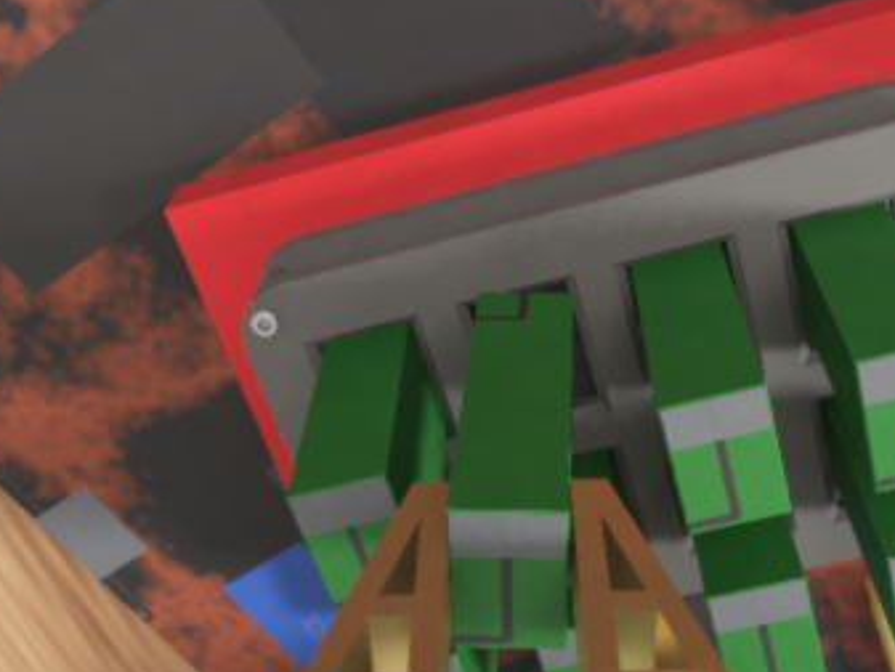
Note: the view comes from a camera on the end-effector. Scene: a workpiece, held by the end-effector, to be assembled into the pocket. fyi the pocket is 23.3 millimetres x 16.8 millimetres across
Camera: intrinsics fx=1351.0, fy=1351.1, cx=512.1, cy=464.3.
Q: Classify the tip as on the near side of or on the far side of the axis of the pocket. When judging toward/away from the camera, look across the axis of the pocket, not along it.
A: Near side
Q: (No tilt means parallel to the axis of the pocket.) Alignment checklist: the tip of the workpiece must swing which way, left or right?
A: left
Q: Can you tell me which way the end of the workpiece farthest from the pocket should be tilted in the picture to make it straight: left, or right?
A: Right
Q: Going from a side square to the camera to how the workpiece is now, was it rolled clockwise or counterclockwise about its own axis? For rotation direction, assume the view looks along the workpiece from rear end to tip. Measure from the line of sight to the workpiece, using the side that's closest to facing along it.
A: Counterclockwise
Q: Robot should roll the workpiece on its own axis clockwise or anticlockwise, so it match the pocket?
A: anticlockwise
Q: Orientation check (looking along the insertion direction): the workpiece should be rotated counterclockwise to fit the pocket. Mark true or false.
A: True
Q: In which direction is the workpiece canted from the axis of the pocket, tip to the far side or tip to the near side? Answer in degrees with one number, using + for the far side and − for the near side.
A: -0.7
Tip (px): x=526, y=352
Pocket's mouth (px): x=535, y=359
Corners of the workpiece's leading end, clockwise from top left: x=478, y=291, x=573, y=292, x=572, y=410, x=482, y=409
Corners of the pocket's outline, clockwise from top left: x=467, y=310, x=566, y=285, x=601, y=407, x=505, y=429
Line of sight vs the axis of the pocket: 27.6°
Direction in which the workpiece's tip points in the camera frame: [0.05, -0.54, 0.84]
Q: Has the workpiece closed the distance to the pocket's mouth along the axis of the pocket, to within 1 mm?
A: No
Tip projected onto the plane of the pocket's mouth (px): x=526, y=330
